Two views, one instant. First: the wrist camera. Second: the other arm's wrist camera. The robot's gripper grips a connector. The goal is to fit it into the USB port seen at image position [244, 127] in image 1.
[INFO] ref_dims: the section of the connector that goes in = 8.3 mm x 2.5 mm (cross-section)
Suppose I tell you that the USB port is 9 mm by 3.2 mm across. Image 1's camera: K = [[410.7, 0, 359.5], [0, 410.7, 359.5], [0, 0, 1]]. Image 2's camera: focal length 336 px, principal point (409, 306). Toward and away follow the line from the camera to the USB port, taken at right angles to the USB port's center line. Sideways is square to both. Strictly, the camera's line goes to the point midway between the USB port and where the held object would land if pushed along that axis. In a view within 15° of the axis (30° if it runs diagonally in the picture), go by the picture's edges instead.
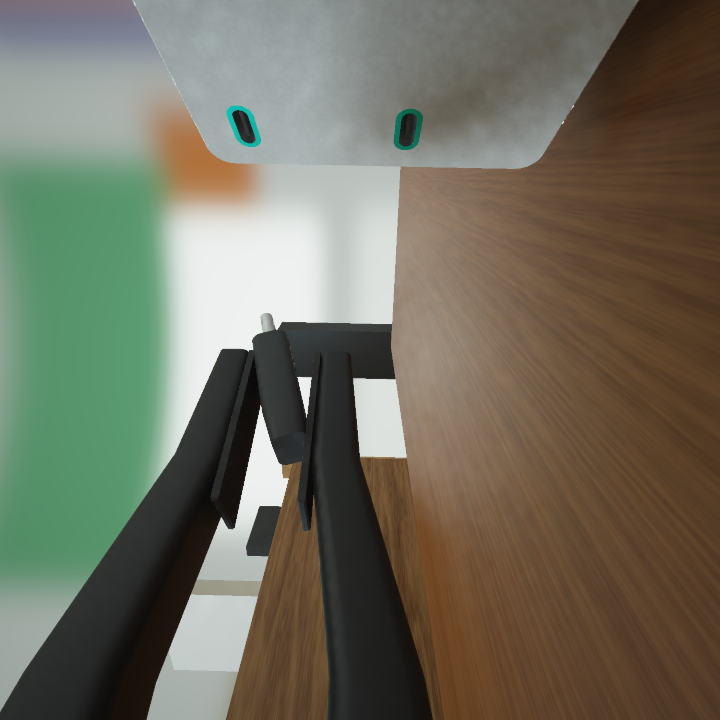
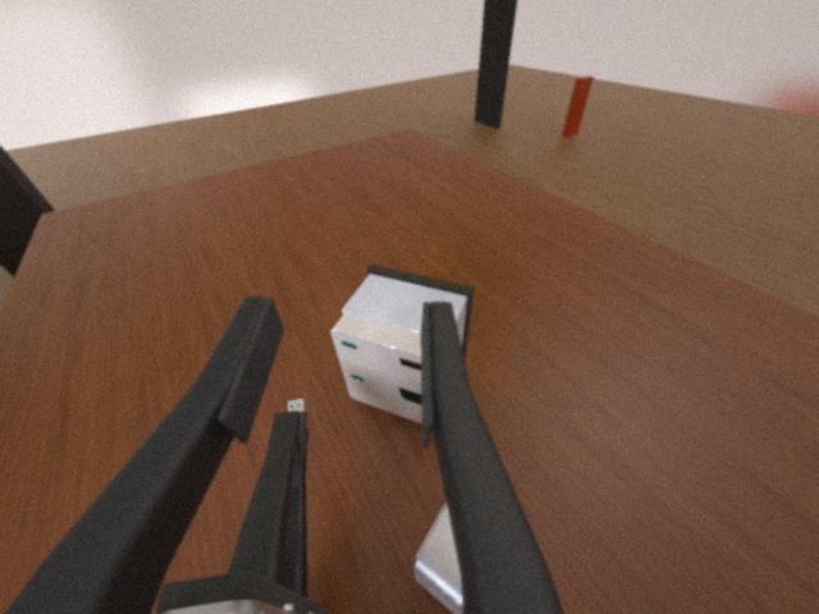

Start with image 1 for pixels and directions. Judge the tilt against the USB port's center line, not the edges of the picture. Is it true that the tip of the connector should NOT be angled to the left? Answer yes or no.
yes
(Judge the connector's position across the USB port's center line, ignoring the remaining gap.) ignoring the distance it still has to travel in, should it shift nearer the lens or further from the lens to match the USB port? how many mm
nearer the lens, 8.8 mm
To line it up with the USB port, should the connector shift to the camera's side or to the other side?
the camera's side
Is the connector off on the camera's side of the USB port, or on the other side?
the other side
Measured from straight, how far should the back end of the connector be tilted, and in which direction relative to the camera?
34°, away from the camera
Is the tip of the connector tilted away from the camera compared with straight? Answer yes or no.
yes
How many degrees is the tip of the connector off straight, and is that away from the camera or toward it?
34°, away from the camera
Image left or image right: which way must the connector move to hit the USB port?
Image left
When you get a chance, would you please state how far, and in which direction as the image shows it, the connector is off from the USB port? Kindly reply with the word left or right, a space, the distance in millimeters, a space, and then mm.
right 8.4 mm
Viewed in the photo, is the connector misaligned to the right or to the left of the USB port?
Right
